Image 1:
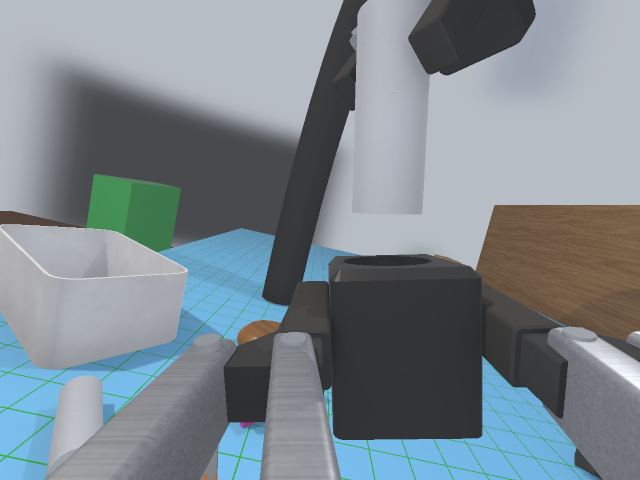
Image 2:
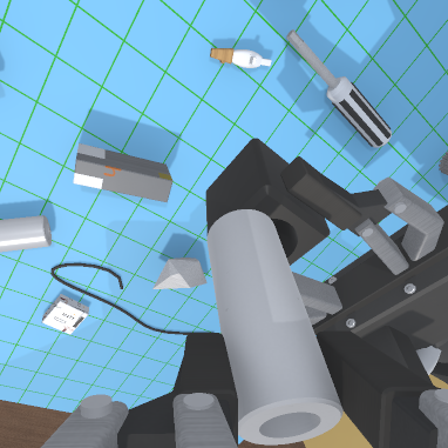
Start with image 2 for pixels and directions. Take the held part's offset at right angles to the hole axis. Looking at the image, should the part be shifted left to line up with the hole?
No
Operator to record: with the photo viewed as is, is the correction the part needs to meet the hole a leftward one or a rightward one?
Rightward
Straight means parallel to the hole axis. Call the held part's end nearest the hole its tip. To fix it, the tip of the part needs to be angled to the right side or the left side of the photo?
It needs to be angled to the right side.
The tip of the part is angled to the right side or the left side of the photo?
It is angled to the left side.
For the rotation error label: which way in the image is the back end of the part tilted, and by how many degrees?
Right, 4°
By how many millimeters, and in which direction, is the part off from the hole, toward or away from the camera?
17.2 mm toward the camera
